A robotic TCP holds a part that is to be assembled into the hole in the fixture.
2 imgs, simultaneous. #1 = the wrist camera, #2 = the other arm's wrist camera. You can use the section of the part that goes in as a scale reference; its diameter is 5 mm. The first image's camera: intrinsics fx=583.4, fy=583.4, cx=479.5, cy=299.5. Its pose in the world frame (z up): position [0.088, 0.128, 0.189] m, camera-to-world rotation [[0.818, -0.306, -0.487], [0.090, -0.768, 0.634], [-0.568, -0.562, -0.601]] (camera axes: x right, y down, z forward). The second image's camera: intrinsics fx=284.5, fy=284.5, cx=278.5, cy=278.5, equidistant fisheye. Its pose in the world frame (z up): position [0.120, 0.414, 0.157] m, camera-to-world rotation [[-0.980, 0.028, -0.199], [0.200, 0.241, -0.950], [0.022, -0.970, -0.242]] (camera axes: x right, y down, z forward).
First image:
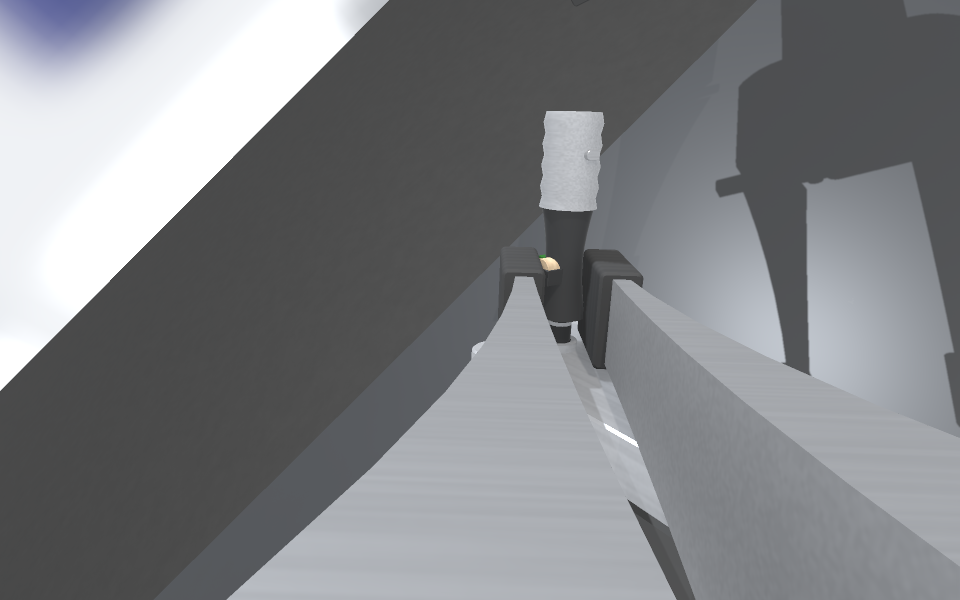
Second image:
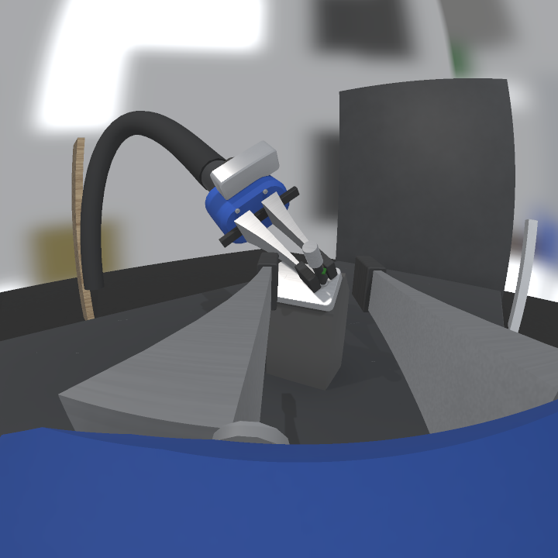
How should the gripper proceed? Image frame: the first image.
It's lined up and straight, so slide it straight in.
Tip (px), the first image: [558, 338]
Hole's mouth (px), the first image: [558, 339]
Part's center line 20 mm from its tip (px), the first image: [565, 246]
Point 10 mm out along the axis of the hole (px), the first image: [561, 294]
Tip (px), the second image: [323, 281]
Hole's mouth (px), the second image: [323, 282]
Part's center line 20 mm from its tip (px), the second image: [317, 268]
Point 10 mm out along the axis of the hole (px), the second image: [320, 275]
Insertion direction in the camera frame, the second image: [0.32, 0.54, 0.78]
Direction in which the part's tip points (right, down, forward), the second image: [0.32, 0.53, 0.78]
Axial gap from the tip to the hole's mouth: 0.2 mm
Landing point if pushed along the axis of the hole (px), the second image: [323, 281]
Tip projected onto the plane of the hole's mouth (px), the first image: [558, 339]
